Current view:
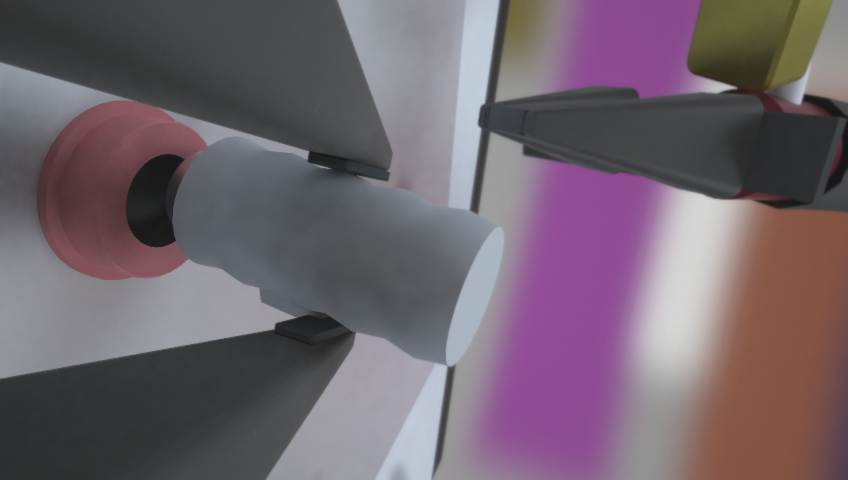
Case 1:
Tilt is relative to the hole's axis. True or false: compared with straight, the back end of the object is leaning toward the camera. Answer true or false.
true

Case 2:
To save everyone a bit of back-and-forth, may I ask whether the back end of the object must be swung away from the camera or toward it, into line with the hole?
Away

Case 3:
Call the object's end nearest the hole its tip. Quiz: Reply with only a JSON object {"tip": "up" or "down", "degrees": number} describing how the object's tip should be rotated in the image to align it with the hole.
{"tip": "down", "degrees": 6.0}

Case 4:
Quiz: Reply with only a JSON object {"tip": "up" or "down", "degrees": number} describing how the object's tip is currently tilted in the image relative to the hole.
{"tip": "up", "degrees": 6.0}

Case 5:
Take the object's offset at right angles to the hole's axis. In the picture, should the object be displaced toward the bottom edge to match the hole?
Yes

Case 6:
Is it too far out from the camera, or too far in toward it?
Too far out from the camera, 4.2 mm.

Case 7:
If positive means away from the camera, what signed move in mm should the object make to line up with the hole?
-4.2 mm
